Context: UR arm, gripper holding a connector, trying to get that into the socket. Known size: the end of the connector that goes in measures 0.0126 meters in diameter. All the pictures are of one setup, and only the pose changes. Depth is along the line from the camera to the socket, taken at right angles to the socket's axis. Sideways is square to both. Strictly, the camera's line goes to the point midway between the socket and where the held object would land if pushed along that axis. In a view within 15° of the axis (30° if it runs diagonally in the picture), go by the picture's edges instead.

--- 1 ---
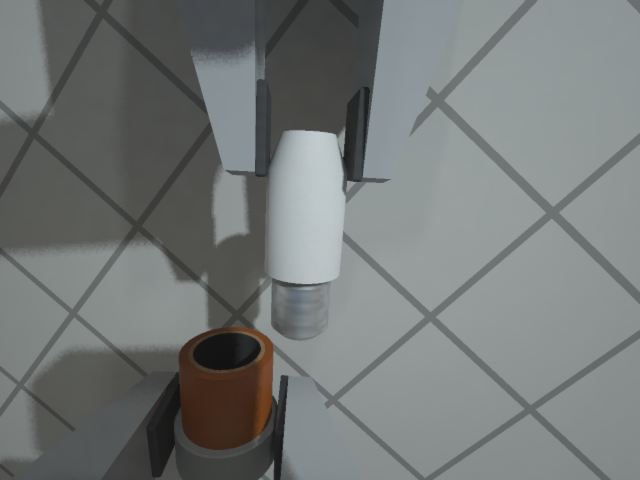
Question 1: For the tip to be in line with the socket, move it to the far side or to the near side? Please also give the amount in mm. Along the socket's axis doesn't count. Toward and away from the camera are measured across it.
Near side, 5 mm
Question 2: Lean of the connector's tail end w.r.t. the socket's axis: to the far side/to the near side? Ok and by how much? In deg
0.0°
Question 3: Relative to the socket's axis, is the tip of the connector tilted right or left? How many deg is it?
0.0°
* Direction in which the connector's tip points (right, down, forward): [-0.05, 0.97, 0.24]

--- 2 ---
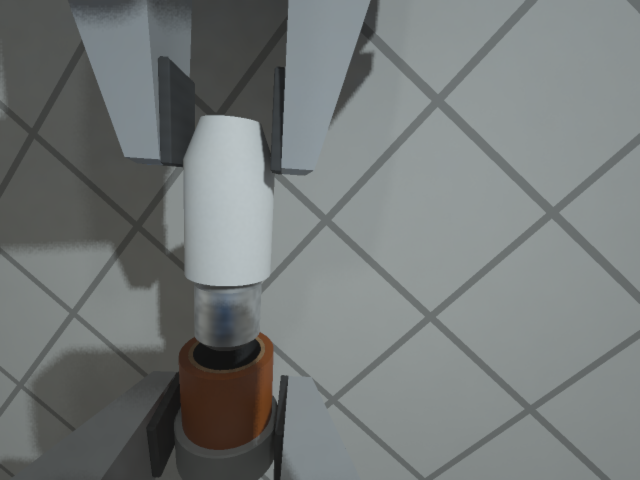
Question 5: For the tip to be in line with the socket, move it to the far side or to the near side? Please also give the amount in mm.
0 mm
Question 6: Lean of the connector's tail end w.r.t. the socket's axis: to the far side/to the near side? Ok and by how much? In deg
Far side, 2.1°
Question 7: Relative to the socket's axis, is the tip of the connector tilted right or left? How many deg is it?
Left, 1.3°
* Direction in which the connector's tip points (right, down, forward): [-0.07, 0.98, 0.20]

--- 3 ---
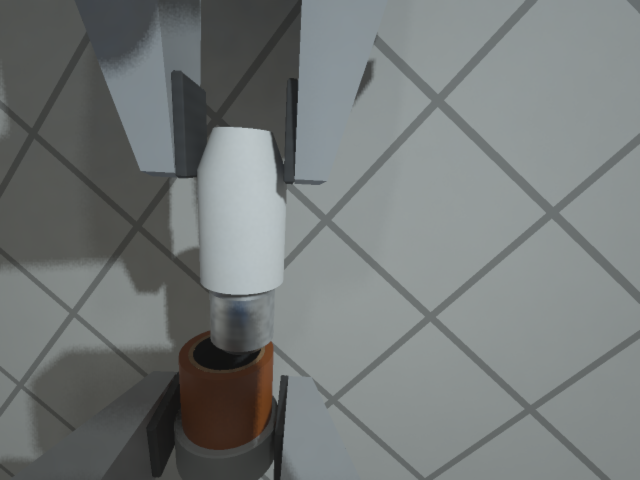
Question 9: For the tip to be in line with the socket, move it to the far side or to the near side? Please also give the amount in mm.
Near side, 1 mm
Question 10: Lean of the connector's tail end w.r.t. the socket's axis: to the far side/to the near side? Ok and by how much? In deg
0.0°
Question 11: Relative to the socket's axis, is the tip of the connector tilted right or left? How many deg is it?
0.0°
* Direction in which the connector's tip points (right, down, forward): [-0.05, 0.97, 0.24]

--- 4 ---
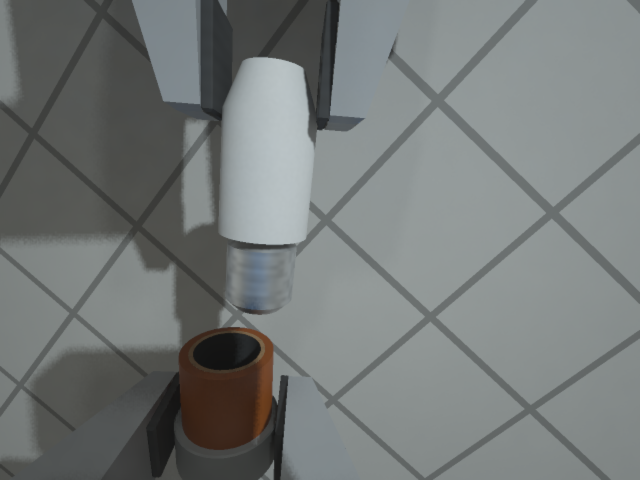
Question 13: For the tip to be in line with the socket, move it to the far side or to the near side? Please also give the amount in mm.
Far side, 2 mm
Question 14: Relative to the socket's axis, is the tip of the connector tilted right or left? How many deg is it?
Left, 2.6°
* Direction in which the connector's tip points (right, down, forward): [-0.10, 0.97, 0.24]

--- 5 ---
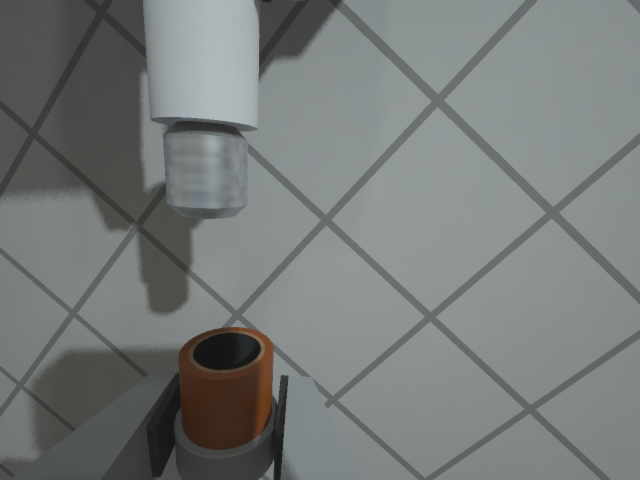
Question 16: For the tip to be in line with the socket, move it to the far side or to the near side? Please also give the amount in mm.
Far side, 4 mm
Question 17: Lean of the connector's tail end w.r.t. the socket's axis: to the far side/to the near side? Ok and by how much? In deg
0.0°
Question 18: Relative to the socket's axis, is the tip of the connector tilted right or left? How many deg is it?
0.0°
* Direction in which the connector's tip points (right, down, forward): [-0.05, 0.97, 0.24]

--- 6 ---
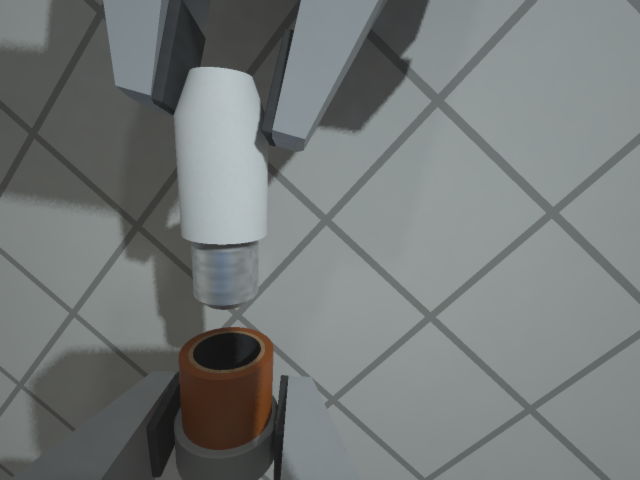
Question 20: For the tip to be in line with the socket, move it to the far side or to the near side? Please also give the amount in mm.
Near side, 3 mm
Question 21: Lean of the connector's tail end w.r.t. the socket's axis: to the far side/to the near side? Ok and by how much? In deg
Near side, 1.7°
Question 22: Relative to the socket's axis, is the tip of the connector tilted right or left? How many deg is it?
Right, 0.7°
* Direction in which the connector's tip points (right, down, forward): [-0.05, 0.96, 0.27]

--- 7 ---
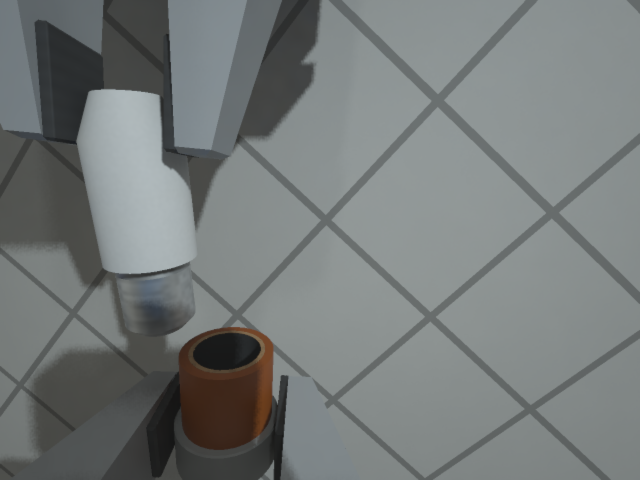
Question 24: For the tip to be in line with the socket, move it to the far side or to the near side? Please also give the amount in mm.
Near side, 4 mm
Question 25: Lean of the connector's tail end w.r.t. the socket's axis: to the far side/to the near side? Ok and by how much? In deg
Near side, 1.9°
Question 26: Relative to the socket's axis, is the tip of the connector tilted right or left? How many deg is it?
Right, 4.0°
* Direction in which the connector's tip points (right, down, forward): [0.00, 0.96, 0.30]

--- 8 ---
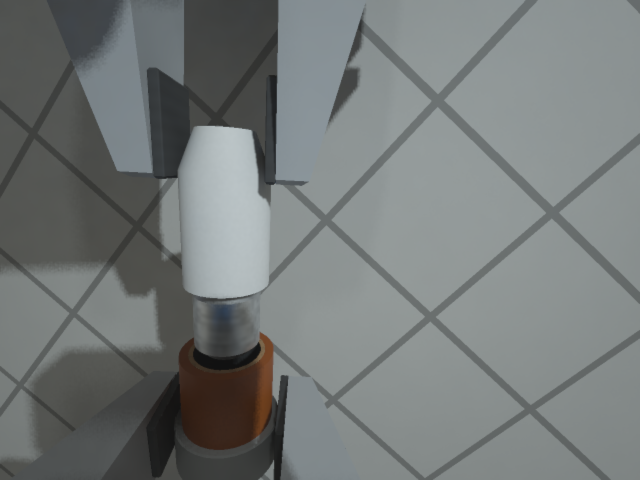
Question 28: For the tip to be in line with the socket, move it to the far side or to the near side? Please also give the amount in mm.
0 mm
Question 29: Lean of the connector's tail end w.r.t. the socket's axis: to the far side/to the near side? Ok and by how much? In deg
0.0°
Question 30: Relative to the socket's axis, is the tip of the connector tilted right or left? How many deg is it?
0.0°
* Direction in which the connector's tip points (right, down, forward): [-0.05, 0.97, 0.24]
